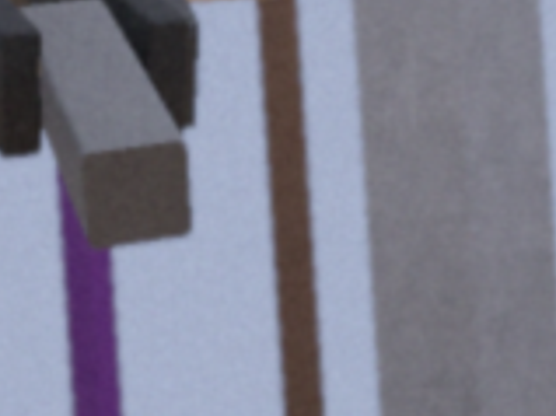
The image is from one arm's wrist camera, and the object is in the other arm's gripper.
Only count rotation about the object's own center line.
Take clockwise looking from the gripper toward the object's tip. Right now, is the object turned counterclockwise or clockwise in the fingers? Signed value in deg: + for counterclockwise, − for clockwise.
-6
